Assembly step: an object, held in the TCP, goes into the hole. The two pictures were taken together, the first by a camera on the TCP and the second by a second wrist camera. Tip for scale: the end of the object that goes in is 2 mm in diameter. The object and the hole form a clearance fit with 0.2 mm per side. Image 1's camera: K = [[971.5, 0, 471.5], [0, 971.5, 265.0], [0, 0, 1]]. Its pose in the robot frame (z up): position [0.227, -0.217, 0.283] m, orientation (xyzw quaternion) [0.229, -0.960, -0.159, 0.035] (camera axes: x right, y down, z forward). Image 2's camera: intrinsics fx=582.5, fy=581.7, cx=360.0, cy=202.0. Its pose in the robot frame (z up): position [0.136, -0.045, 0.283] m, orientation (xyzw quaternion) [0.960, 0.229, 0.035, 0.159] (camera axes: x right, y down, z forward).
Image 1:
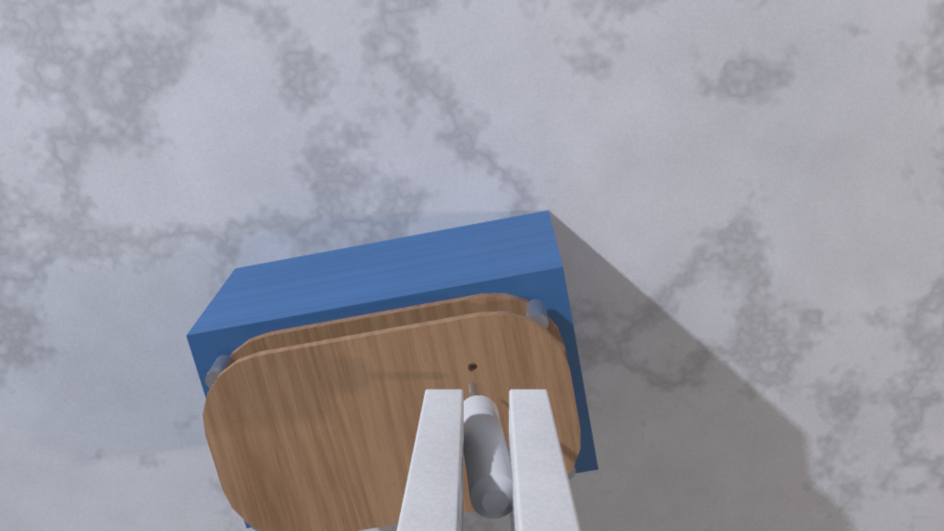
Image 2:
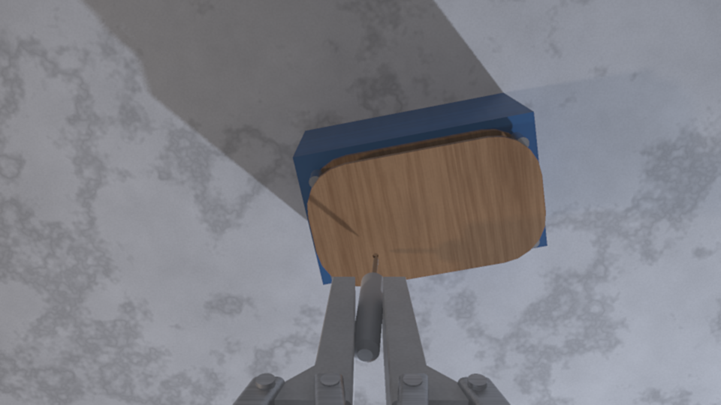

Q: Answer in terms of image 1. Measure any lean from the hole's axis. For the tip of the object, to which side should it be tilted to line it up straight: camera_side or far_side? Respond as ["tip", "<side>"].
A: ["tip", "camera_side"]
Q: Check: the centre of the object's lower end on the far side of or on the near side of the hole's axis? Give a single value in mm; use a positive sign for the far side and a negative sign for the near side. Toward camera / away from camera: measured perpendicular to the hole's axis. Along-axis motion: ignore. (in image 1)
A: 2
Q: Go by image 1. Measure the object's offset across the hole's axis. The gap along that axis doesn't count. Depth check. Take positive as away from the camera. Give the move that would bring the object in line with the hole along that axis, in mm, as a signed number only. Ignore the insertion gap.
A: -2
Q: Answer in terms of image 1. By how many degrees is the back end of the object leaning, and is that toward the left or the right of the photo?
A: 4°, toward the right.
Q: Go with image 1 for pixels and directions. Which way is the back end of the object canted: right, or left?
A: It's canted right.
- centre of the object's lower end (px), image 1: (471, 382)
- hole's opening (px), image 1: (472, 367)
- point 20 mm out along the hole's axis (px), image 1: (472, 405)
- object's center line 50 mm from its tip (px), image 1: (490, 475)
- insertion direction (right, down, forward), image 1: [0.01, -0.32, 0.95]
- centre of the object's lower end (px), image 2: (376, 256)
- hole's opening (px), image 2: (375, 255)
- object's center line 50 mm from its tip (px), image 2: (367, 333)
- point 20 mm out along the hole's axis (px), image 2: (376, 278)
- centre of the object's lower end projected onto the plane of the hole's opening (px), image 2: (376, 251)
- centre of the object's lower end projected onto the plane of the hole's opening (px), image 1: (471, 374)
